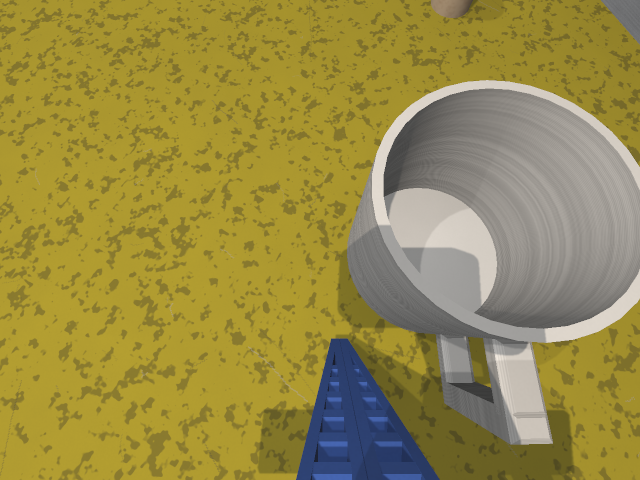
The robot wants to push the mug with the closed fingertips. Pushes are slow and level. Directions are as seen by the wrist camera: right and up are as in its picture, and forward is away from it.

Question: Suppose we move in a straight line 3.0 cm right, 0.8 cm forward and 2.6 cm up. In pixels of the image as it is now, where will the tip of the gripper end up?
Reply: (397, 292)

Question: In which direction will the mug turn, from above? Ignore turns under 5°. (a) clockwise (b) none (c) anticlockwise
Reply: b

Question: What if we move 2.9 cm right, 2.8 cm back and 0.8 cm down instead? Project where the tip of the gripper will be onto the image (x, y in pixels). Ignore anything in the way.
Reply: (421, 401)
